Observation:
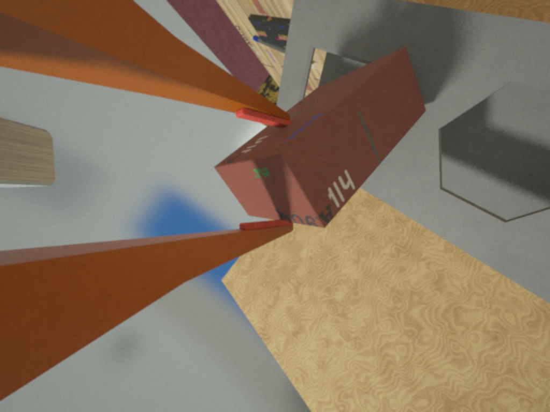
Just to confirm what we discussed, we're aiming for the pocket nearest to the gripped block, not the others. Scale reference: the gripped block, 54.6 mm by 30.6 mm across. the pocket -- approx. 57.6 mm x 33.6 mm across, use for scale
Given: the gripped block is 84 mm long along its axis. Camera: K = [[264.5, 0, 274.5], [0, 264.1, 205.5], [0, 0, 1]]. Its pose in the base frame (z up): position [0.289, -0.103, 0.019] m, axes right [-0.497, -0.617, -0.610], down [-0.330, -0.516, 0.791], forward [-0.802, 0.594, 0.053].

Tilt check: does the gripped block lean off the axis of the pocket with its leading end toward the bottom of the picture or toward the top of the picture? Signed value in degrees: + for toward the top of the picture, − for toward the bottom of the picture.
+22
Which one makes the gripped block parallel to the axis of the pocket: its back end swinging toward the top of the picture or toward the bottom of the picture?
up
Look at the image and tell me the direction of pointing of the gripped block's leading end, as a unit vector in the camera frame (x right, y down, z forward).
[0.66, -0.64, 0.41]
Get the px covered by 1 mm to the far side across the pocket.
1.4
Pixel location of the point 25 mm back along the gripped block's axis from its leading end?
(340, 120)
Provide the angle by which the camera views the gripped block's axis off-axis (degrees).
38
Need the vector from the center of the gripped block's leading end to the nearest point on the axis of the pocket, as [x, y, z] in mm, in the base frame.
[-0.3, 22.9, 2.5]
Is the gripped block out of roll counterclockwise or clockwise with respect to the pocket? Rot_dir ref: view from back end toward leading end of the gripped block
counterclockwise
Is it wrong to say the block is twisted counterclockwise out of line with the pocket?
No
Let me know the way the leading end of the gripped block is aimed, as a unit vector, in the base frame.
[-0.44, 0.17, -0.88]
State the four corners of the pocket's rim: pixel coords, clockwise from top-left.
(312, 47), (393, 73), (369, 134), (300, 101)
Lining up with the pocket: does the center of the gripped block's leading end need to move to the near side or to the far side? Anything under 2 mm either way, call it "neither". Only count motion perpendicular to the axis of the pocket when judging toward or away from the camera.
far side
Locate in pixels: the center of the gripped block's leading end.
(366, 97)
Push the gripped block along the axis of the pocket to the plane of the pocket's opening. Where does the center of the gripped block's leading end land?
(373, 96)
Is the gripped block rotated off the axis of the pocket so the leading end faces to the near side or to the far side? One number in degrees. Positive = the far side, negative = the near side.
-1
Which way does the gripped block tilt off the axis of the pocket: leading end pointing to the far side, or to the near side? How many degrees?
1° to the near side
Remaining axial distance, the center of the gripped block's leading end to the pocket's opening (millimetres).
8.2 mm
